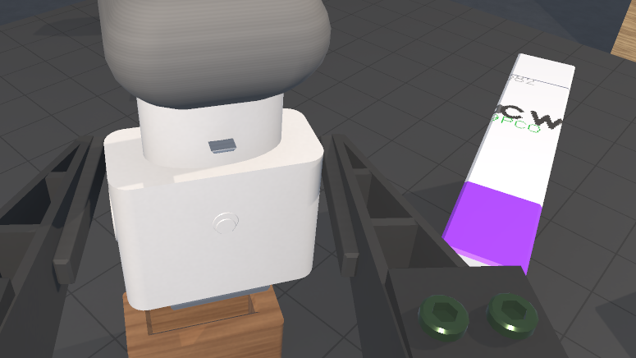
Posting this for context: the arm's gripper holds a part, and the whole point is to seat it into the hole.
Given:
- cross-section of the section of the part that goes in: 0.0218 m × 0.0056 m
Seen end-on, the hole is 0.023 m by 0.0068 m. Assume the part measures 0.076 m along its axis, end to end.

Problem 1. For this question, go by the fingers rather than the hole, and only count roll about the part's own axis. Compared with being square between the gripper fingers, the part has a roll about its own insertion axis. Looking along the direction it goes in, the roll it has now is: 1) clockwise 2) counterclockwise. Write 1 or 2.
2

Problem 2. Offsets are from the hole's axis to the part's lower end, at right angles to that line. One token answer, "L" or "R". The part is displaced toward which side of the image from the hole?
R

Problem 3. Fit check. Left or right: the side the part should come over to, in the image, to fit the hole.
Left

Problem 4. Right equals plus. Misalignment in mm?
3.9 mm
